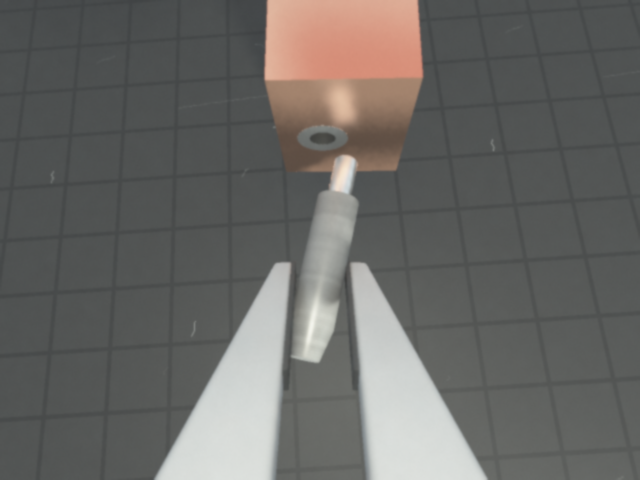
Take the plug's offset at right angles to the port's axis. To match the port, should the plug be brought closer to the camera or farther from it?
Closer
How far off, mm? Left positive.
-5.8 mm
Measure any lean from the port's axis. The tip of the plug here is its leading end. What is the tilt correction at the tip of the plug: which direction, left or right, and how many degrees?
Left, 12°
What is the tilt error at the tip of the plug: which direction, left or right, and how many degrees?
Right, 12°
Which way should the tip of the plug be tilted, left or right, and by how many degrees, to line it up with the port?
Left, 12 degrees
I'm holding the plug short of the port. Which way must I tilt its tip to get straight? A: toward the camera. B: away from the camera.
A
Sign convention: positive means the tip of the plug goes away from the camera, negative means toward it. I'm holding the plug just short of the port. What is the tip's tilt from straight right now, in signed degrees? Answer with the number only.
3
